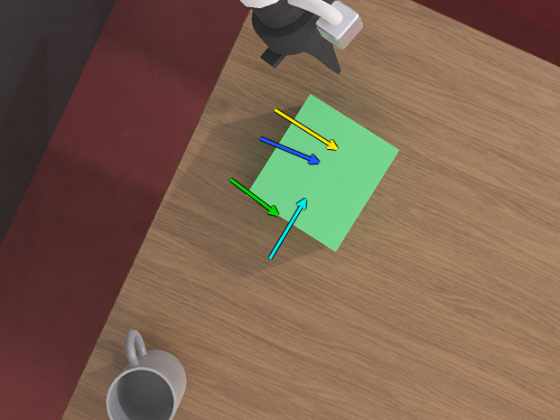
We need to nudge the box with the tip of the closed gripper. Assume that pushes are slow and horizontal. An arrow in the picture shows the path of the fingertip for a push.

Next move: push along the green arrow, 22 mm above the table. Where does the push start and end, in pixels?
From (230, 179) to (276, 214)

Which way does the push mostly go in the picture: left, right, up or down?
right

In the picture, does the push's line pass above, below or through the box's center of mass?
Below it

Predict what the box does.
It slides, and turns counterclockwise by about 20° (seen from above).
